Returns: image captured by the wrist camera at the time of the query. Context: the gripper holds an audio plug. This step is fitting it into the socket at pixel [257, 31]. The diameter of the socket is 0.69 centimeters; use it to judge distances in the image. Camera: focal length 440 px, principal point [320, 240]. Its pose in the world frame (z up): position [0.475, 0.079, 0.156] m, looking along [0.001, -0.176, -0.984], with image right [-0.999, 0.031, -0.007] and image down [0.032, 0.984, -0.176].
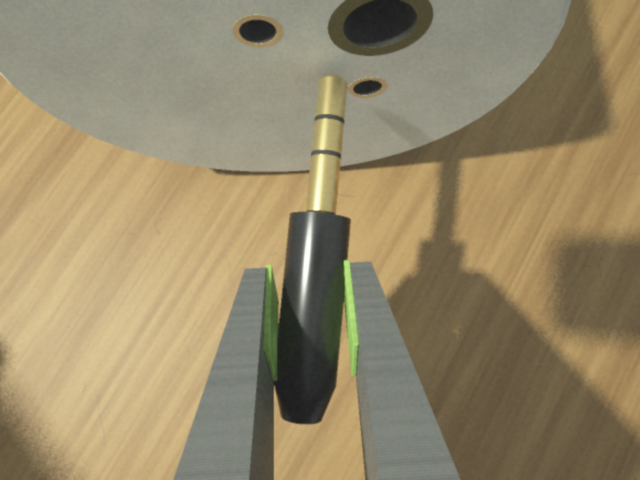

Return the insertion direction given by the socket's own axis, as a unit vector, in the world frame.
[0.03, -1.00, 0.00]
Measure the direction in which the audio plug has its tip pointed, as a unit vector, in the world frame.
[-0.12, -0.99, 0.09]
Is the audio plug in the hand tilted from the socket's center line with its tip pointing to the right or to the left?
right
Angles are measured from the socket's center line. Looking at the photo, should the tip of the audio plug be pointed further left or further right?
It should be pointed further left.
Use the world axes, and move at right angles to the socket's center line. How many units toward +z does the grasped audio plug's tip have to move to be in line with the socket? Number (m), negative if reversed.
0.0138
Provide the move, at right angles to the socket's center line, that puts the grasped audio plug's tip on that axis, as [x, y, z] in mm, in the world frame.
[14.1, 0.4, 13.8]
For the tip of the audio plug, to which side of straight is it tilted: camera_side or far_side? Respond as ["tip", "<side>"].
["tip", "camera_side"]
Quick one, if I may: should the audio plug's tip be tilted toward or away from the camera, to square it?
Away
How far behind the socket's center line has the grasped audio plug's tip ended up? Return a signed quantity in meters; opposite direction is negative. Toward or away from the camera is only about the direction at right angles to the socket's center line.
0.0135
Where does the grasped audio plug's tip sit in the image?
[333, 78]
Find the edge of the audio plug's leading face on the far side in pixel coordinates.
[332, 83]
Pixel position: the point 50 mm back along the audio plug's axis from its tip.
[311, 313]
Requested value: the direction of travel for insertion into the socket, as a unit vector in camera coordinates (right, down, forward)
[-0.06, -0.98, 0.18]
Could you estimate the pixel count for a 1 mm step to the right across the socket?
5.4
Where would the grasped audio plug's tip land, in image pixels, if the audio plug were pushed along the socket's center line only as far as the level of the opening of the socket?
[332, 69]
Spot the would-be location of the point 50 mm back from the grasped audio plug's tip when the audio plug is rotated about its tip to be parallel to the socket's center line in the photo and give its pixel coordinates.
[349, 314]
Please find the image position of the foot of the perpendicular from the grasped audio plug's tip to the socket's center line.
[258, 42]
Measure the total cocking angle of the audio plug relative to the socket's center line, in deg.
10 degrees
